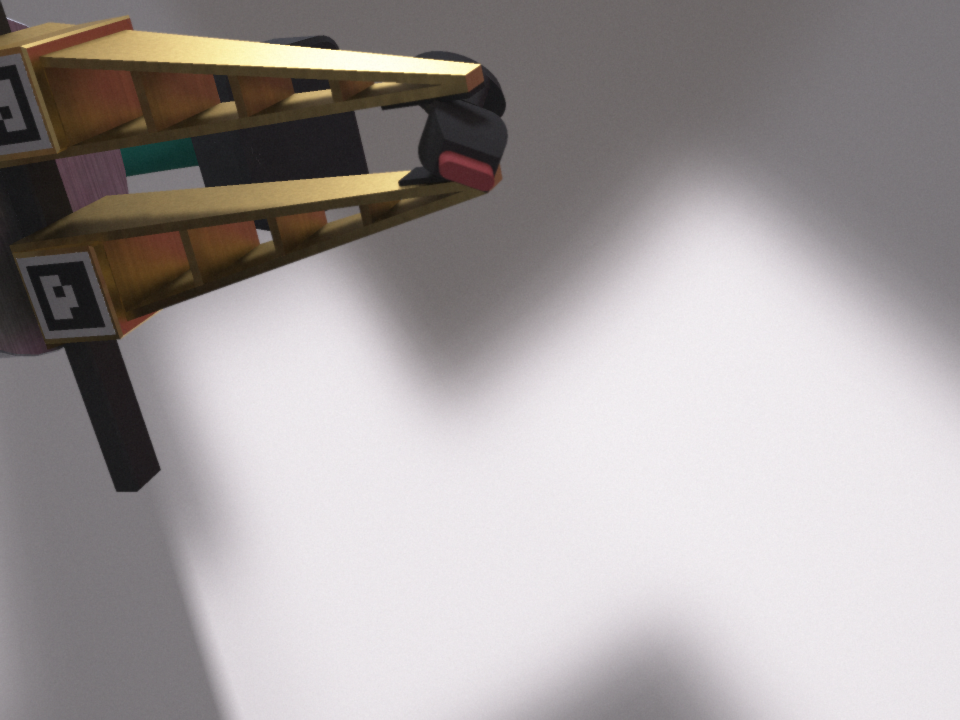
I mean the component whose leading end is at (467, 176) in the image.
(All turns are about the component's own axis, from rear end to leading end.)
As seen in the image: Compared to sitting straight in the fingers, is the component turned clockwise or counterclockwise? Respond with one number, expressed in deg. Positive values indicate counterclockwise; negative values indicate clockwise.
-31
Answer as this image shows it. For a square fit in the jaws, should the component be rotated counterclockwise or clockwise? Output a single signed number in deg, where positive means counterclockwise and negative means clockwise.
31
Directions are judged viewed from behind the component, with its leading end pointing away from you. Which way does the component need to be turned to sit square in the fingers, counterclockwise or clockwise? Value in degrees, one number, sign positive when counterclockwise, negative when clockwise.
-31
